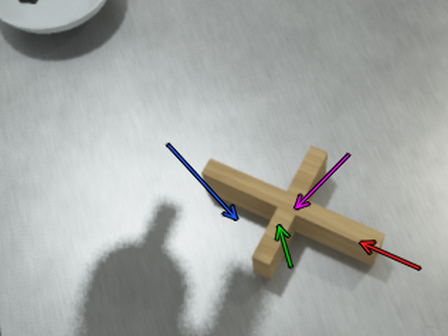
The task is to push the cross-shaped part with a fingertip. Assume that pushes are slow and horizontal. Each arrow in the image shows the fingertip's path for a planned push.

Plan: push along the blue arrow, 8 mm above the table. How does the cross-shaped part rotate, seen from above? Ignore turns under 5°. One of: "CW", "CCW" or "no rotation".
CCW
